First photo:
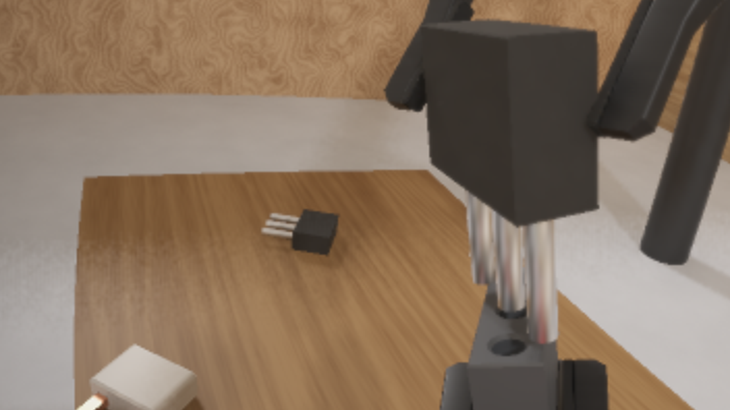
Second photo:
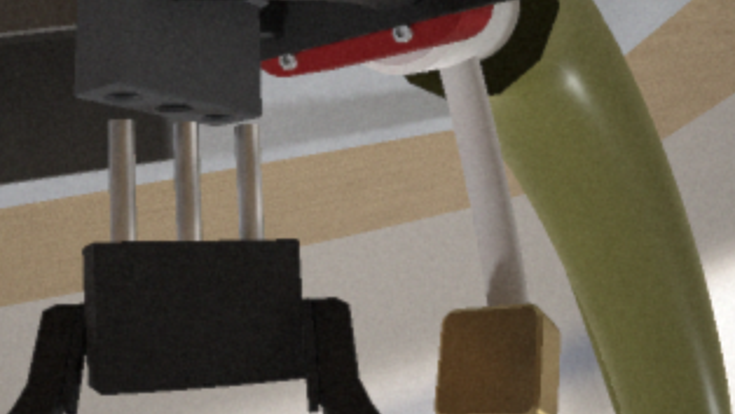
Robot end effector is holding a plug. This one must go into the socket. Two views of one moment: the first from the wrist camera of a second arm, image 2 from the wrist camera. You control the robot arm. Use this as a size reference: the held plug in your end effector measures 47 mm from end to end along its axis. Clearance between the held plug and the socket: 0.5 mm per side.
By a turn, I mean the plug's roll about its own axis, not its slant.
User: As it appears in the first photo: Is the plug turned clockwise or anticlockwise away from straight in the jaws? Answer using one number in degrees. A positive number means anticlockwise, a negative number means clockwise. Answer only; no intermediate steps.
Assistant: -22
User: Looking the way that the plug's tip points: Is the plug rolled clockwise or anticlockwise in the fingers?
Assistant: Clockwise
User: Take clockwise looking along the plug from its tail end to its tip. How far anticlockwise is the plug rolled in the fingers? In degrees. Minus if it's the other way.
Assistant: -22
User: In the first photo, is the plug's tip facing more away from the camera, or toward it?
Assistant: Away
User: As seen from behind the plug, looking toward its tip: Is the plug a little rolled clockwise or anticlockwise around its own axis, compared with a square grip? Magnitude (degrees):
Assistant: Clockwise, 22°
